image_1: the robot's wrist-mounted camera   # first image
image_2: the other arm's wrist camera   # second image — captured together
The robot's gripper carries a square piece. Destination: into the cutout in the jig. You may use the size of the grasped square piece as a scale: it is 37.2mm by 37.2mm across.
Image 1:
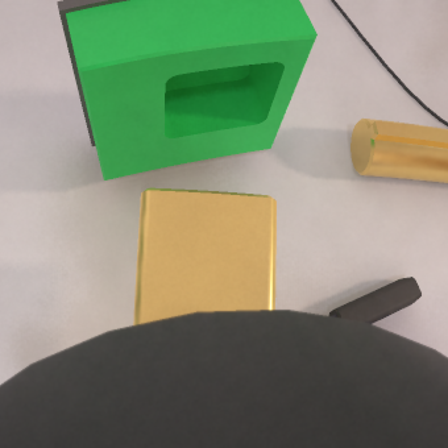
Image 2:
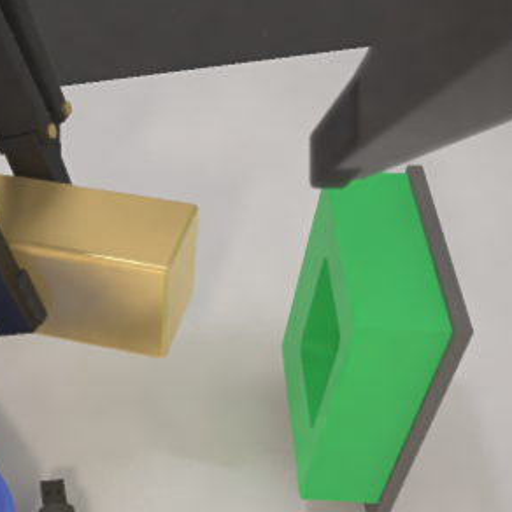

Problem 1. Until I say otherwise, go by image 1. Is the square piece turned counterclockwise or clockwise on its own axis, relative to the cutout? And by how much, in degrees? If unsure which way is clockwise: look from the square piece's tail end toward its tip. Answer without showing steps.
1° counterclockwise
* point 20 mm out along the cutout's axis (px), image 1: x=237, y=149
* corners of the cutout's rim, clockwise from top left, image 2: x=325, y=251, x=341, y=340, x=311, y=433, x=299, y=346

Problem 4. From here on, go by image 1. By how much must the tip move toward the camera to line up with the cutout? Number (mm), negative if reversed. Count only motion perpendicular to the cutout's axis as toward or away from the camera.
-11

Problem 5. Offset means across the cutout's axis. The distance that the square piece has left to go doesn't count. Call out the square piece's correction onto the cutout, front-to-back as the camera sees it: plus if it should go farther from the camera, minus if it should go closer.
+11 mm
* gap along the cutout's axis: 43 mm
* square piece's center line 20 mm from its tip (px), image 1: x=202, y=275
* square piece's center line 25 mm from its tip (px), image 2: x=107, y=269
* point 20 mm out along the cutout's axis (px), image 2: x=254, y=340
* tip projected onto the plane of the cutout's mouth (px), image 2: x=317, y=288

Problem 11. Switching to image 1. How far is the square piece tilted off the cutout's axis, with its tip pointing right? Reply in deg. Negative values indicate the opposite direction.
17

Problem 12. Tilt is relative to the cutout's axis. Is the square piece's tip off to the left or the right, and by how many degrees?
The right, 17°
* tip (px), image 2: x=182, y=283
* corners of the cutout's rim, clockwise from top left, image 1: x=165, y=76, x=287, y=61, x=265, y=123, x=164, y=140
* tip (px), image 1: x=205, y=211
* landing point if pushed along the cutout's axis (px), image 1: x=171, y=99
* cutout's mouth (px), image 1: x=221, y=101
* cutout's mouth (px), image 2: x=318, y=343
